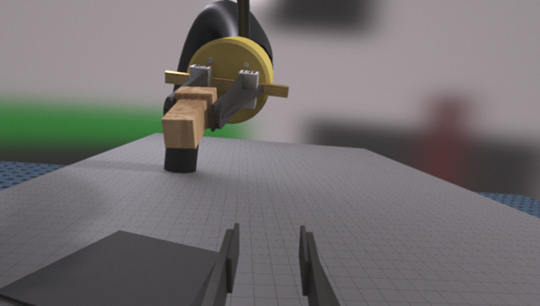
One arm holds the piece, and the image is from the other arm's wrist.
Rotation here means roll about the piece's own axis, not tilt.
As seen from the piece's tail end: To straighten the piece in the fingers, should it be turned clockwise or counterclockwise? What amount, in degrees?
Counterclockwise, 4.5 deg
